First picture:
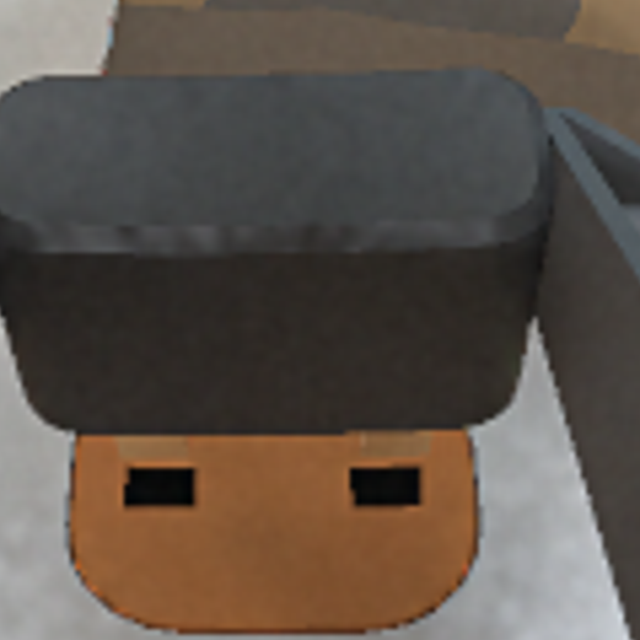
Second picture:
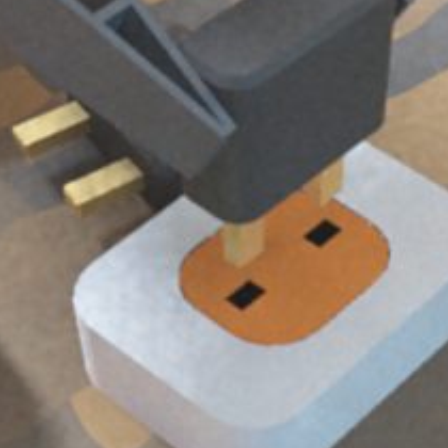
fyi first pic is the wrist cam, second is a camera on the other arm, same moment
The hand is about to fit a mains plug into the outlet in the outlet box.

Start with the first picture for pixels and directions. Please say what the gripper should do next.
It's lined up and straight, so push it straight in.
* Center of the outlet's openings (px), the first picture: [273, 488]
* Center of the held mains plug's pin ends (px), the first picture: [275, 444]
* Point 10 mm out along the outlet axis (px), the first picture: [274, 445]
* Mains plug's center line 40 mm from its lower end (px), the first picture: [263, 202]
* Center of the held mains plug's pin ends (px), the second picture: [284, 225]
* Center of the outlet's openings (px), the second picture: [284, 263]
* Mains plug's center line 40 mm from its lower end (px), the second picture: [288, 43]
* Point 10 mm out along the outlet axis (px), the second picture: [284, 225]
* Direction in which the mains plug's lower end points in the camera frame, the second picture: [-0.04, 0.58, 0.81]
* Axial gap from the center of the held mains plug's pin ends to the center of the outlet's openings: 10.2 mm
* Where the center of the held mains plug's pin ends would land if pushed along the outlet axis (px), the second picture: [284, 263]
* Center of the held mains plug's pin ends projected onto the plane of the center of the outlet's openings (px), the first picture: [274, 489]
